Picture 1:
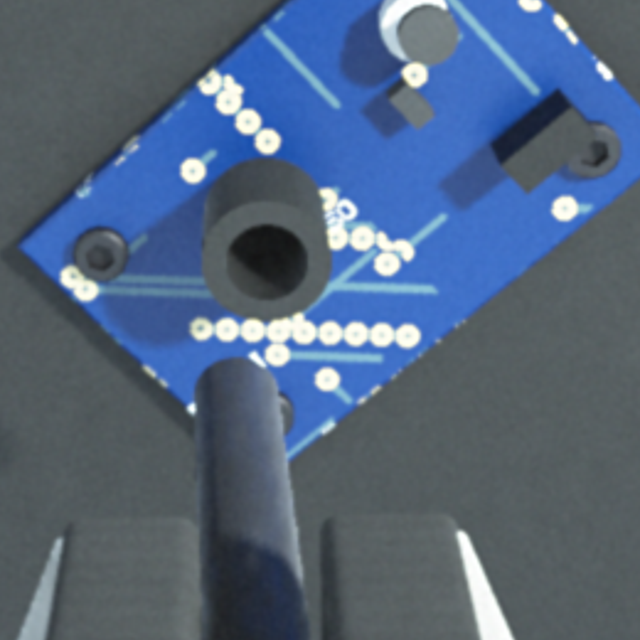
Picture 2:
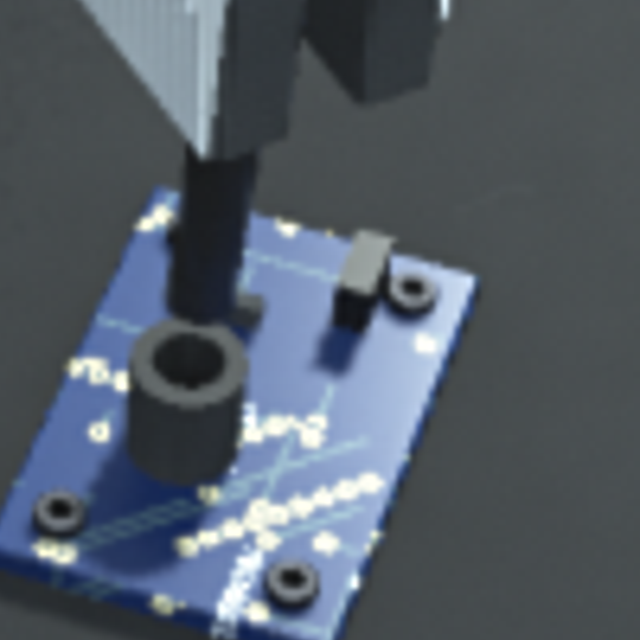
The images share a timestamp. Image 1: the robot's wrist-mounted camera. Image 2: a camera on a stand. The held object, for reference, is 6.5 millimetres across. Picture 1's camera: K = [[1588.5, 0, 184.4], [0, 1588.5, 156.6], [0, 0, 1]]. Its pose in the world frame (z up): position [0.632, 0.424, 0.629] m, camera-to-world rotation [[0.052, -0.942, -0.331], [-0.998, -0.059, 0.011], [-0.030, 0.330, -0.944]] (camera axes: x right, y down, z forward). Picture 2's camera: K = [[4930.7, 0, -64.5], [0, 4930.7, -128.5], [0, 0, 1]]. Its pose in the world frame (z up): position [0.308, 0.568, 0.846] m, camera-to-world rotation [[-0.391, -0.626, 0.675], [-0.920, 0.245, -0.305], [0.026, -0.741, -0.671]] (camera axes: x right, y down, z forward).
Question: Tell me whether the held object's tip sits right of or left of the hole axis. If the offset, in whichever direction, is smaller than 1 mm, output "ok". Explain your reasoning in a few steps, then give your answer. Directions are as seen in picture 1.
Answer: Leading end at x=235, y=394, hole at x=266, y=262
Gap along the axis ≈ 14.4 mm
Pushed straight in, it lands at x=235, y=315
Its miss has a component of 32.2 px left
Scale that way ≈ 11.77 px/mm
Offset = 32.2 / 11.77 = 2.7 mm
Final answer: left
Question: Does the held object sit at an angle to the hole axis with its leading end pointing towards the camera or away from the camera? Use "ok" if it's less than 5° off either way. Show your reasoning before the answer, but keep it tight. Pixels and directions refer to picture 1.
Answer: If it were straight, the held object would be seen about 28° from end-on
It's seen about 30° from end-on
Its tail end leans 30 - 28 = 2° away from the camera, so its leading end points towards the camera
Final answer: ok
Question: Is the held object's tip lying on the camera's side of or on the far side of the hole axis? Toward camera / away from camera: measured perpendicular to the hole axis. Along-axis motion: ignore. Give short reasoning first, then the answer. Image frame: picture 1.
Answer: Picture 1: leading end at x=235, y=394, hole at x=266, y=262
Picture 2: leading end at x=199, y=299, hole at x=189, y=360
Let g be the gap along the axis, d the offset away from picture 1's camera, and s the offset to the right in picture 1
s ≈ -2.7 mm
In picture 1 it looks 10.0 mm out along the axis: 0.39 g + 0.92 d + 0.02 s = 10.0
In picture 2 it looks 5.6 mm out along the axis: 0.67 g - 0.61 d + 0.41 s = 5.6
Solving: g = 14.4 mm, d = 4.8 mm
Final answer: far side
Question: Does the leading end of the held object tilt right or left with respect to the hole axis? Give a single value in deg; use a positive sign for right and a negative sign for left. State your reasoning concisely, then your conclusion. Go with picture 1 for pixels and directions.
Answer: Leading end at x=235, y=394
20 mm back along its center line: x=248, y=547
If it were straight, that would be at x=236, y=539
The difference has a component of 12.0 px right
At about 15.35 px/mm, that's 12.0 / 15.35 = 0.8 mm
Its tail end leans asin(0.8 / 20) = 2° that way, so its leading end points left
Final answer: -2
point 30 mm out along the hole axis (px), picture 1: x=275, y=439
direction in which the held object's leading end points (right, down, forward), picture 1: [-0.01, -0.36, 0.93]
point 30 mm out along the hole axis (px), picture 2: x=209, y=133
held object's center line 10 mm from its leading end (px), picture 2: x=212, y=223
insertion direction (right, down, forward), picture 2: [-0.03, 0.74, 0.67]
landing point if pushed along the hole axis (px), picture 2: x=189, y=405
